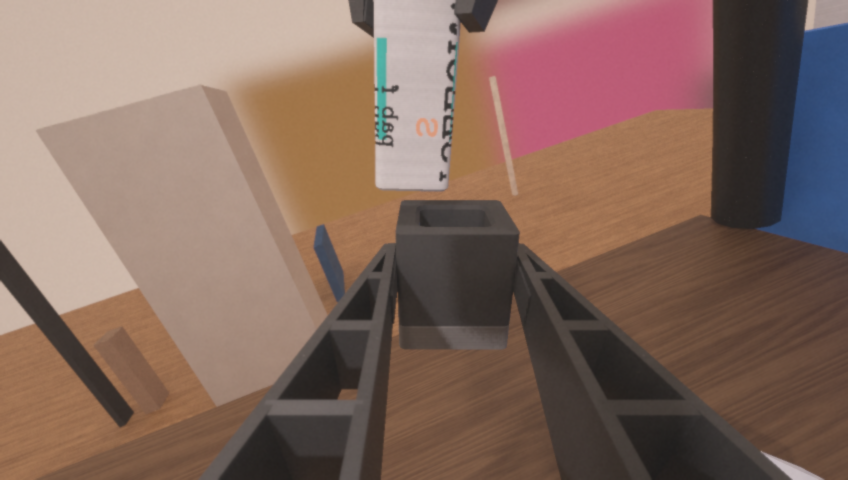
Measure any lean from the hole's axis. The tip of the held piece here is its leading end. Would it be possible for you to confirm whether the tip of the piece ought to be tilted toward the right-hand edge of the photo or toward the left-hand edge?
It ought to be tilted toward the right-hand edge.
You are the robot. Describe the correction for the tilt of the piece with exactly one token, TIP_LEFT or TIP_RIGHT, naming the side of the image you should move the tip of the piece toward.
TIP_RIGHT
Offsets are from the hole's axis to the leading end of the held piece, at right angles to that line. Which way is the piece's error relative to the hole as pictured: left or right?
Left
